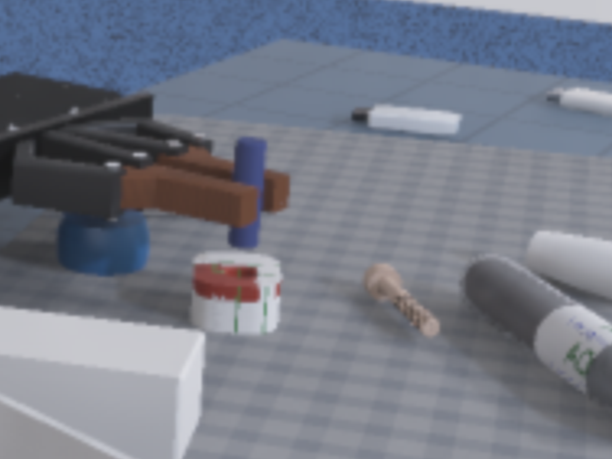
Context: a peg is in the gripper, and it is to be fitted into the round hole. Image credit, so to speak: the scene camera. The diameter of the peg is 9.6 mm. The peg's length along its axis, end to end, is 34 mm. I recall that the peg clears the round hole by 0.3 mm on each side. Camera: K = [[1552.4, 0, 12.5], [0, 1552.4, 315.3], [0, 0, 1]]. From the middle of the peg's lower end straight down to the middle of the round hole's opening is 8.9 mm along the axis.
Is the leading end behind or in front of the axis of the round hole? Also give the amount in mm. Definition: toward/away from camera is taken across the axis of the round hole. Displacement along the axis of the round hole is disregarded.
Can't tell exactly from this view: somewhere between 10 mm in front and 3 mm behind. I'd look again from closer, or from another side.

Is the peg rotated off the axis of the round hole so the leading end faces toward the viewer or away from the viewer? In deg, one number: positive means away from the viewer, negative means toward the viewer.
-2

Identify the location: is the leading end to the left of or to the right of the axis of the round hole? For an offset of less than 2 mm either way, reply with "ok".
ok

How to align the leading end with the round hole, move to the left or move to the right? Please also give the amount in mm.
0 mm

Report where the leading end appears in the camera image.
(242, 245)

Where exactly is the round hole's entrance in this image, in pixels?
(241, 271)

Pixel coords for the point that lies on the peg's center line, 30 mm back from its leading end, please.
(250, 152)

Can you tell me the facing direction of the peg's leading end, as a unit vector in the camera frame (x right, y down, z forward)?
[-0.03, 0.95, 0.32]

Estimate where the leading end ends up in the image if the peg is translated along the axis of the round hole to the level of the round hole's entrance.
(240, 271)

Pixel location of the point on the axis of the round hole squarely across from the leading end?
(243, 245)
